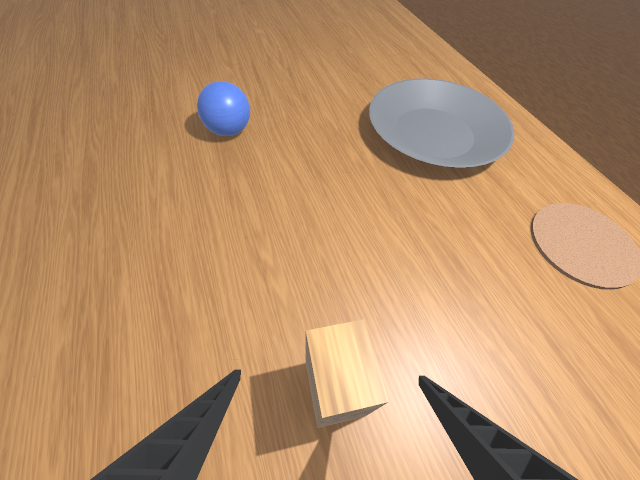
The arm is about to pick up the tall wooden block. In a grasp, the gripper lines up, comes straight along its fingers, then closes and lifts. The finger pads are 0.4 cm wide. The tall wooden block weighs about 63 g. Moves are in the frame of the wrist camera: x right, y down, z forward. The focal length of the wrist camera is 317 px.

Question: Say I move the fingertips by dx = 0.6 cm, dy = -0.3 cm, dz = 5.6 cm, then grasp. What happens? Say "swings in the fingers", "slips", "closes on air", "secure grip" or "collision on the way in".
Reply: secure grip

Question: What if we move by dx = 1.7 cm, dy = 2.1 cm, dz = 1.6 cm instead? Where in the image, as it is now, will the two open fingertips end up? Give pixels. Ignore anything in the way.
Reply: (281, 401) and (441, 406)

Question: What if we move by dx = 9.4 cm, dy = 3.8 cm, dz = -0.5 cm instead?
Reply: (446, 462) and (628, 467)
